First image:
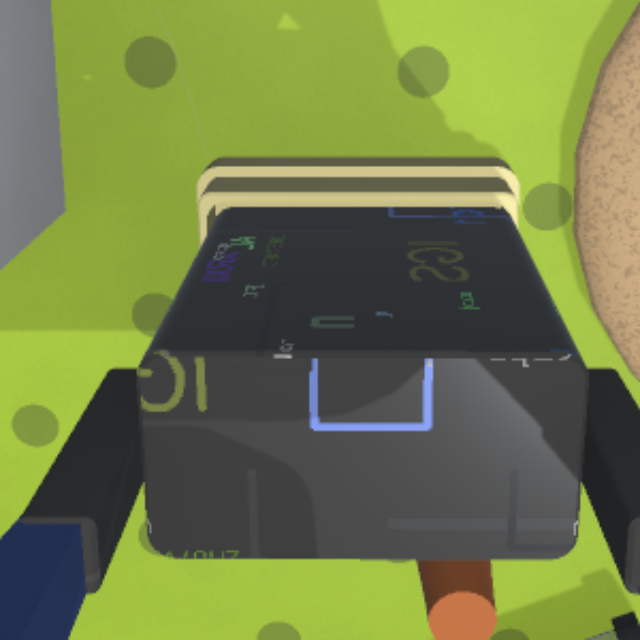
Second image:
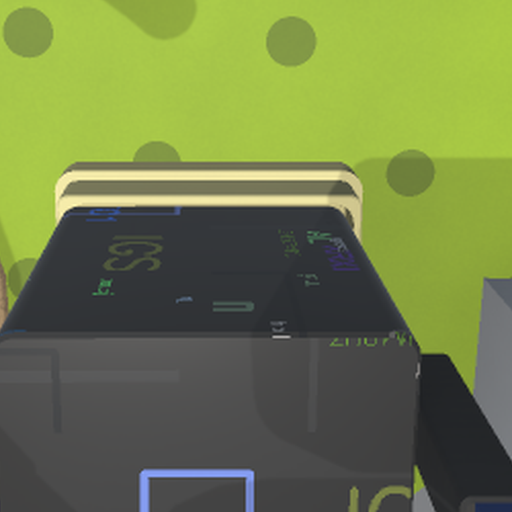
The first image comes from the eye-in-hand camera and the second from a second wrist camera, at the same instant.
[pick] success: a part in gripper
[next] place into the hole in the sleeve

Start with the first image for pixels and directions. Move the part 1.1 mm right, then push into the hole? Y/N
No. That move goes the wrong way. Move the part 1.1 mm left. Then guide it straight in.
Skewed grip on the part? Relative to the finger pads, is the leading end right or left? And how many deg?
0 deg
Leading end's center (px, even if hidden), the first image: [364, 280]
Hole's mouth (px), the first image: [358, 278]
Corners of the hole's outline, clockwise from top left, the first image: [205, 201], [510, 201], [503, 352], [212, 352]
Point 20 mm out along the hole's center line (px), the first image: [357, 326]
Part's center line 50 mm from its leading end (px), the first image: [362, 436]
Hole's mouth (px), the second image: [209, 278]
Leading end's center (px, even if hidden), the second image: [203, 277]
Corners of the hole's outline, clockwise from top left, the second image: [63, 203], [354, 203], [348, 349], [69, 349]
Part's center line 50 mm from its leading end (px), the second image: [204, 417]
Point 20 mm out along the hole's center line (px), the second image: [210, 323]
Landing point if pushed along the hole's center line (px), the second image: [203, 276]
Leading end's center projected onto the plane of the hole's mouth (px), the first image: [364, 279]
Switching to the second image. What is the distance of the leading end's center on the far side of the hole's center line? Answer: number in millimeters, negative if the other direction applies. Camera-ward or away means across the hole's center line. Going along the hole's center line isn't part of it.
-0.3
